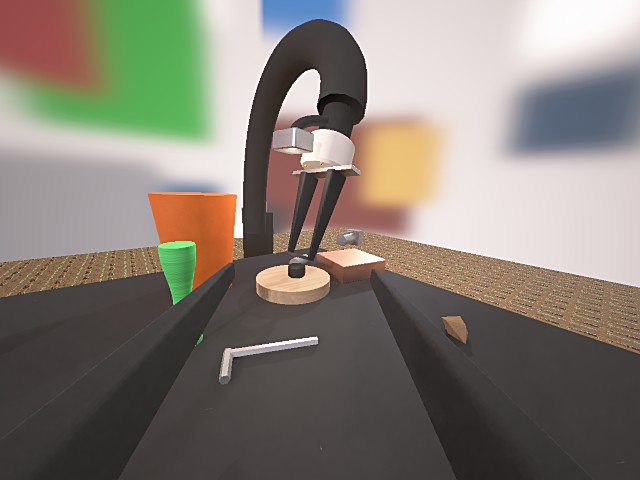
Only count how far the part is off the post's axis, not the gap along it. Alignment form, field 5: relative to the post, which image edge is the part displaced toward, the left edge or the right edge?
Right edge

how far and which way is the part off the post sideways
4 mm right

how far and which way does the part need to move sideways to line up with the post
4 mm left

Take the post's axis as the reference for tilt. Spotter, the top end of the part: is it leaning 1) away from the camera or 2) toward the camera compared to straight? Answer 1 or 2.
1

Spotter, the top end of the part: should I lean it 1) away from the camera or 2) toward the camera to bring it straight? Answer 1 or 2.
2

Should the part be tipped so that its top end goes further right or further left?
left
